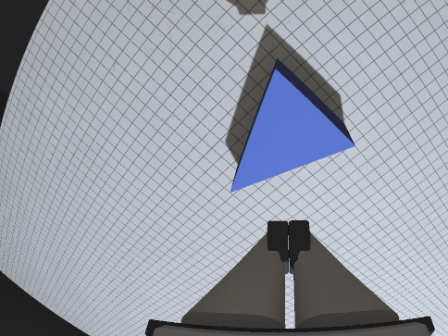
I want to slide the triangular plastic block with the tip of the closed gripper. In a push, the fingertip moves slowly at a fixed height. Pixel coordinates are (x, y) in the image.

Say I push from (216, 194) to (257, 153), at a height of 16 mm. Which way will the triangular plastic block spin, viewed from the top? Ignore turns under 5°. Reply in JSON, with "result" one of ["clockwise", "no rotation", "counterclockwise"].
{"result": "no rotation"}
